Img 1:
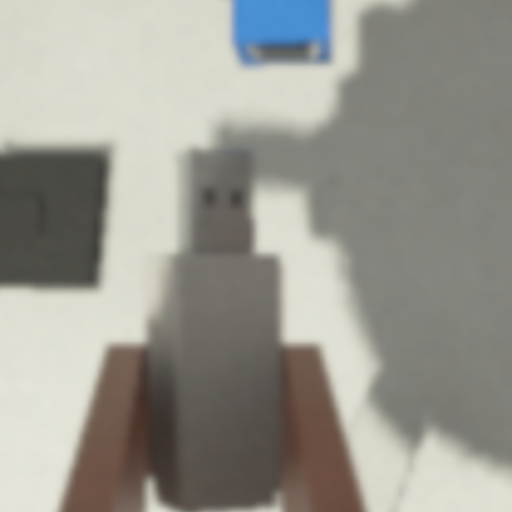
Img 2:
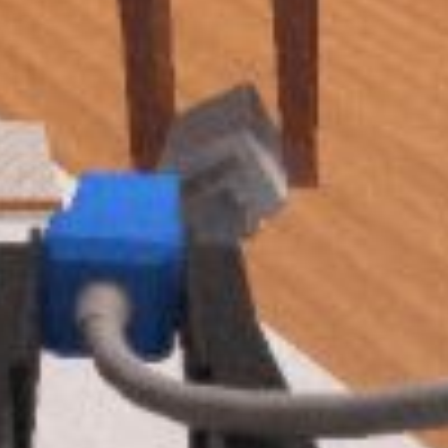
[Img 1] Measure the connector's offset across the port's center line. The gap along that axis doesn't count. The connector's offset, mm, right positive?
-8.9 mm

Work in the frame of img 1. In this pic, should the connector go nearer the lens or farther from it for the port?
Nearer

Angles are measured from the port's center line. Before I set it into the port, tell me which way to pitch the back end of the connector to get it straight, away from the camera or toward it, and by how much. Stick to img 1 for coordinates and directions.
Toward the camera by 3°

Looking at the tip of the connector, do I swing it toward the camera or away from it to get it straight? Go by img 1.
Away

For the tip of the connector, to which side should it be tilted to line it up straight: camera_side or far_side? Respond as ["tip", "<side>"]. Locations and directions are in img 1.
["tip", "far_side"]
